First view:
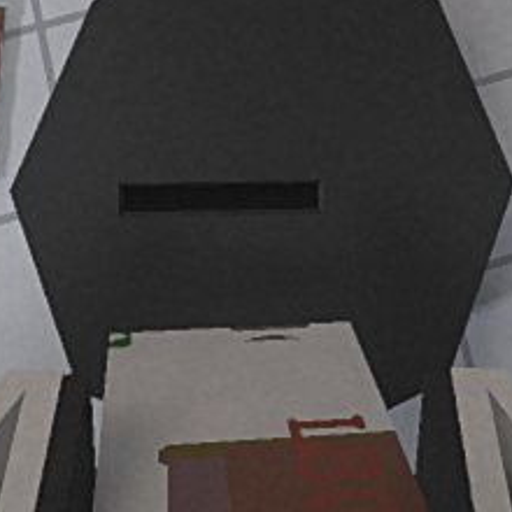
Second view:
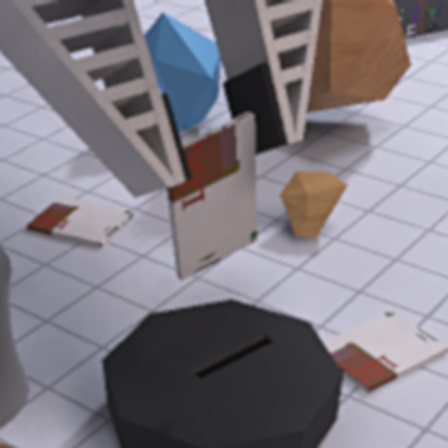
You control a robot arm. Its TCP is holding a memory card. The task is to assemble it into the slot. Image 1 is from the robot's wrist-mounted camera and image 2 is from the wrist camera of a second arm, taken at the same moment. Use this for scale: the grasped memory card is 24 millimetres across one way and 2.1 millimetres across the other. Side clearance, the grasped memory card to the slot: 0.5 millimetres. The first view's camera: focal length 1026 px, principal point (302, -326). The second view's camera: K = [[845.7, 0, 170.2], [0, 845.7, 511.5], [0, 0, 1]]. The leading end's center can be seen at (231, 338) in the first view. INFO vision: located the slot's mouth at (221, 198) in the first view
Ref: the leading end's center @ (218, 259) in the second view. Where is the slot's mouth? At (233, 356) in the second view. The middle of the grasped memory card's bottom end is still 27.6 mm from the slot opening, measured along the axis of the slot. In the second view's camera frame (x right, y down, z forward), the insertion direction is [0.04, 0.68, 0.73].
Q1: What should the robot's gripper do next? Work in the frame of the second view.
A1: Tilt the memory card's rear end 4° to the right and 3° further from the camera, pivoting on its leading end. Shift the memory card 4 mm to the right and 3 mm nearer to the camera. Then guide it straight in.

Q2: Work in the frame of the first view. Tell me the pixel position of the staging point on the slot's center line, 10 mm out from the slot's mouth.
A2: (219, 225)

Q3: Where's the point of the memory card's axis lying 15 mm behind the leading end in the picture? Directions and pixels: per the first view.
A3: (243, 417)

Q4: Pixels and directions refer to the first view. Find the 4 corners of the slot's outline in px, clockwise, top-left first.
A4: (123, 187), (319, 184), (319, 209), (122, 213)

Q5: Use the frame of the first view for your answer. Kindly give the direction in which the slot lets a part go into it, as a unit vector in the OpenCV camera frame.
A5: [-0.05, 0.18, 0.98]

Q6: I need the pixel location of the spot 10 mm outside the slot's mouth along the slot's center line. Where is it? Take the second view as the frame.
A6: (234, 325)

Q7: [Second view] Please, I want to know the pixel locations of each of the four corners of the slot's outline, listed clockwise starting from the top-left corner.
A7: (193, 371), (264, 336), (272, 341), (200, 377)

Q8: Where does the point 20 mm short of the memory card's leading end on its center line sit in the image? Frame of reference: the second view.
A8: (212, 184)

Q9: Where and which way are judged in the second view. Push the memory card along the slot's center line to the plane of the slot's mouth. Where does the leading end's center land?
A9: (217, 350)

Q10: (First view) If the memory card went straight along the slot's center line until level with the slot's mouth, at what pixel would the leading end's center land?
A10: (234, 239)

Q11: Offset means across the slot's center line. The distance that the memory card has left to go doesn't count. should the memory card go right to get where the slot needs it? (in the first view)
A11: no

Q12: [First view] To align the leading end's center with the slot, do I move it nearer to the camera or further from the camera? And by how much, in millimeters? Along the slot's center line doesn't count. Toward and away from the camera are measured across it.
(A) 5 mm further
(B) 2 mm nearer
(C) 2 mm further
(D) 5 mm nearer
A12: D

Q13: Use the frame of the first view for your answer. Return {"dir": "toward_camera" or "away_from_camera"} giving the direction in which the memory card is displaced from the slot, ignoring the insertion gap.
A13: {"dir": "away_from_camera"}
